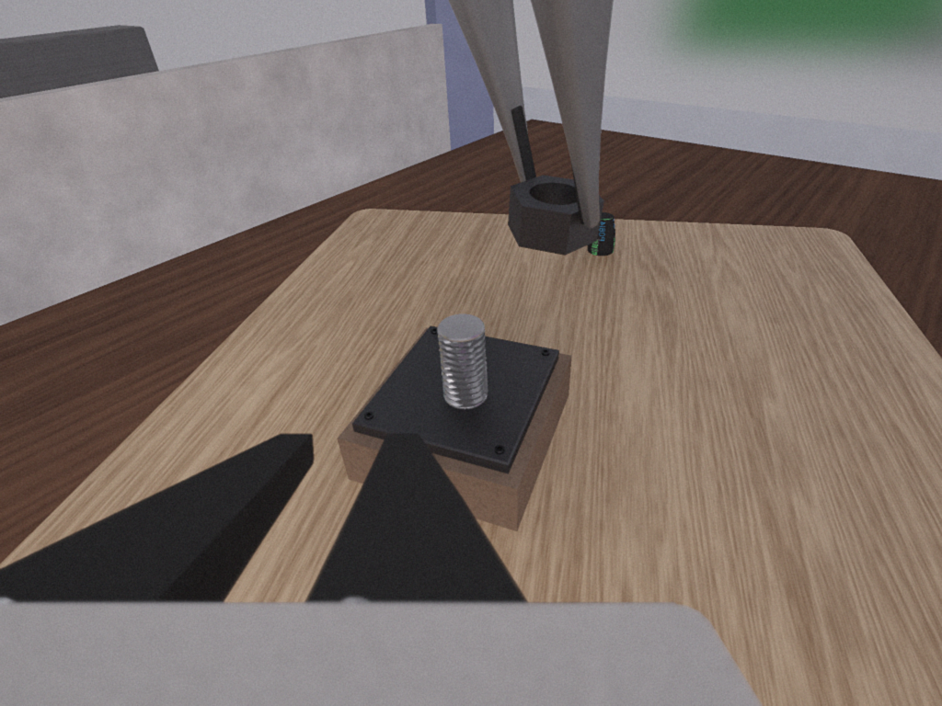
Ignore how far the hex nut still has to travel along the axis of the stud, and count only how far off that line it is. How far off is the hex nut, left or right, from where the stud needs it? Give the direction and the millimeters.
37 mm right

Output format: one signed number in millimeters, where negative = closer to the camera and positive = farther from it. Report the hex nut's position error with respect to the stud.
25

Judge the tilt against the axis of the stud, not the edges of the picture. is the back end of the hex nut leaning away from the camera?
no

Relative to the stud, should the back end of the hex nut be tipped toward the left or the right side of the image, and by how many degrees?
Toward the left side, 4 degrees

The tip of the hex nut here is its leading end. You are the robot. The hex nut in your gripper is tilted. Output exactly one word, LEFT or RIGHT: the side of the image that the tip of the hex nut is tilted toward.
LEFT
